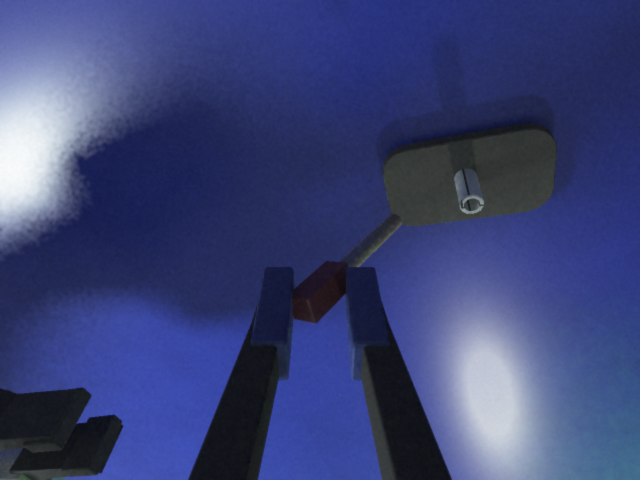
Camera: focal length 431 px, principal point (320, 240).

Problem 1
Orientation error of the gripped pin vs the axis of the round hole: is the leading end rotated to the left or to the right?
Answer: Right

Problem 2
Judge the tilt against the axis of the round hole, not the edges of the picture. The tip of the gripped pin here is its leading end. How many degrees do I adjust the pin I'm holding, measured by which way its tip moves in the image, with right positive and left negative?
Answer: -25°

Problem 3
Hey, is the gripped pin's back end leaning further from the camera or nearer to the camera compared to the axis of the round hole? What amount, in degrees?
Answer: Nearer, 14°

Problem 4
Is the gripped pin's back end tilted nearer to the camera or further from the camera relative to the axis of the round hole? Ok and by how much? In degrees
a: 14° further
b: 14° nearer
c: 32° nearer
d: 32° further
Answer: b
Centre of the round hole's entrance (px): (471, 204)
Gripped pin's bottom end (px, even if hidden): (396, 219)
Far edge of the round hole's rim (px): (472, 211)
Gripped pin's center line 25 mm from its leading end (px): (364, 249)
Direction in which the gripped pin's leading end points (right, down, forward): [0.57, -0.46, 0.68]
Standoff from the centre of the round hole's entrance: 7.0 mm
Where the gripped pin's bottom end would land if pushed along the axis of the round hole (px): (396, 209)
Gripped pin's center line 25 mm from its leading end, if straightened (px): (396, 264)
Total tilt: 28°
